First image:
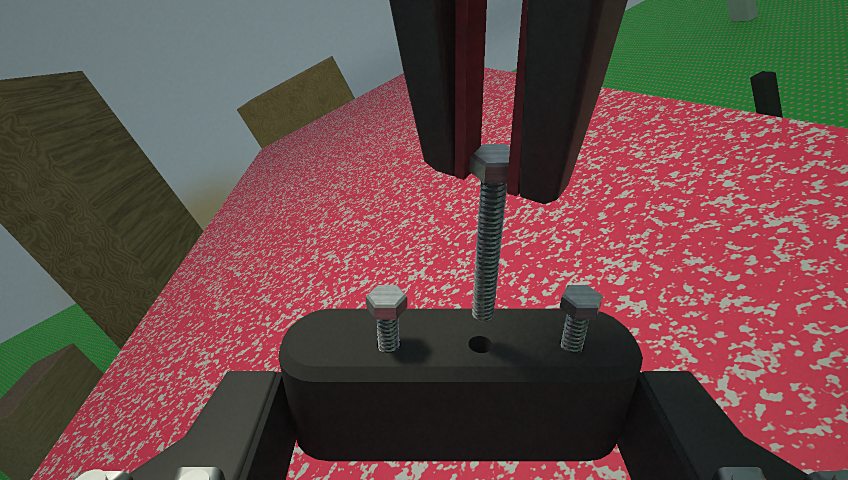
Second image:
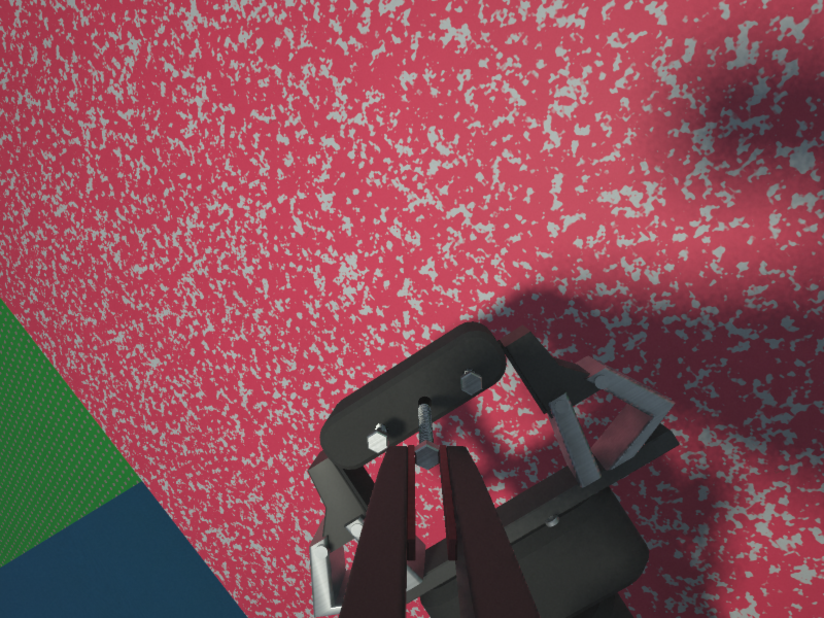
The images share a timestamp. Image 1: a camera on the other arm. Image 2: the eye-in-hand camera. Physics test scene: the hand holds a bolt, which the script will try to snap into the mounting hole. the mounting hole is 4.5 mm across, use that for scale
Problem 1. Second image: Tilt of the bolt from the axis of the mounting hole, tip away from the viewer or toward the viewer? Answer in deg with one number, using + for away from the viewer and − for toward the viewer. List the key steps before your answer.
Tip at (424, 409)
30 mm back along its center line: (427, 454)
If it were straight, that would be at (421, 443)
The difference has a component of 10.7 px away from the viewer
At about 3.78 px/mm, that's 10.7 / 3.78 = 2.8 mm
Its tail end leans asin(2.8 / 30) = 5° that way, so its tip points toward the viewer
So: -5
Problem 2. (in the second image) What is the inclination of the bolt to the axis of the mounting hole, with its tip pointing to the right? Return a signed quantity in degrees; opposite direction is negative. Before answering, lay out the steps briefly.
Tip at (424, 409)
30 mm back along its center line: (427, 454)
If it were straight, that would be at (421, 443)
The difference has a component of 6.2 px to the right
At about 3.91 px/mm, that's 6.2 / 3.91 = 1.6 mm
Its tail end leans asin(1.6 / 30) = 3° that way, so its tip points to the left
So: -3
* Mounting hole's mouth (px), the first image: (480, 344)
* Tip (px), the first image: (482, 314)
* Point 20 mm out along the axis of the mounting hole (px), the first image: (487, 254)
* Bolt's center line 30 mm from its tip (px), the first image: (495, 166)
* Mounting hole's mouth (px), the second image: (424, 403)
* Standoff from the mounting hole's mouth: 7.1 mm
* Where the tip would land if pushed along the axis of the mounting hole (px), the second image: (424, 403)
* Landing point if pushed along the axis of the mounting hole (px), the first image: (480, 344)
